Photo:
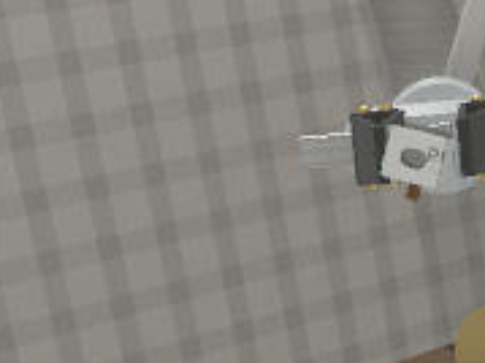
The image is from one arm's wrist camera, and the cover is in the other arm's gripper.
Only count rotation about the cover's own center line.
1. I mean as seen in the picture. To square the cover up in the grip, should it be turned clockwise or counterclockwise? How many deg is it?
20° counterclockwise
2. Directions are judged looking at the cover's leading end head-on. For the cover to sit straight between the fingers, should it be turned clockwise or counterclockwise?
counterclockwise
